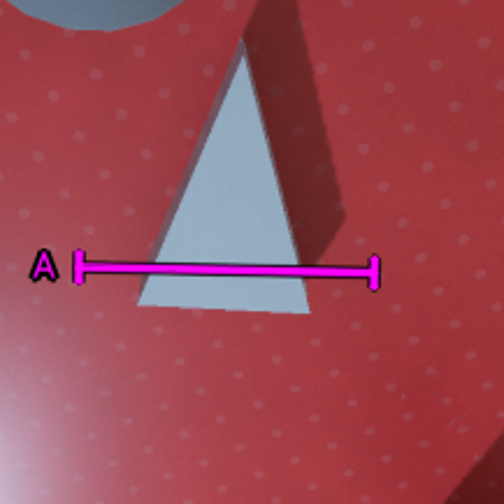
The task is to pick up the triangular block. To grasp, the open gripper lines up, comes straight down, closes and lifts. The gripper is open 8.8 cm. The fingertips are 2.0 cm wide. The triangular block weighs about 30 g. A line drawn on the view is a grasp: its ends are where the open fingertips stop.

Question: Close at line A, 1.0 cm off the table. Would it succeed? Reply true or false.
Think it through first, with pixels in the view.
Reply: Open fingertips: (78, 267) and (374, 272)
Way in: clear.
The fingers overlap it by 0.6 cm from their tips.
Width at the pads: 5.0 cm
Once gripped, the pads press on it about 10° from head-on.
Weight: about 30 g
Center of mass: (229, 217), 1.8 cm horizontally from the middle of where it's gripped
The pads can hold that.
Answer: true
